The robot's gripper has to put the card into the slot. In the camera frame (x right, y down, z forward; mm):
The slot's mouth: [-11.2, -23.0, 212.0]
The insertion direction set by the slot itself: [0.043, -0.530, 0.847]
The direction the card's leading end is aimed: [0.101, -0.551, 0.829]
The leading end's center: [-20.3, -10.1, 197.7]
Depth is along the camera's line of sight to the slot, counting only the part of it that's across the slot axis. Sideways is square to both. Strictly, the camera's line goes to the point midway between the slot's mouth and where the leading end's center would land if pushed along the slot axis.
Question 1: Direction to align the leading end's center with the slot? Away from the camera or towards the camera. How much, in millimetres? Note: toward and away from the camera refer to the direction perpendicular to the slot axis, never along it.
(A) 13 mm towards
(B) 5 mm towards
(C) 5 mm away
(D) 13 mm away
B
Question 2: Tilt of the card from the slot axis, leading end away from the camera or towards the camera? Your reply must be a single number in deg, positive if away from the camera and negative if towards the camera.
-2
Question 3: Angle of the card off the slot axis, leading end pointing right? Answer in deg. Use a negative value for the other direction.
+3
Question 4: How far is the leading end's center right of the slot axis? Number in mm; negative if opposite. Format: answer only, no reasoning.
-7
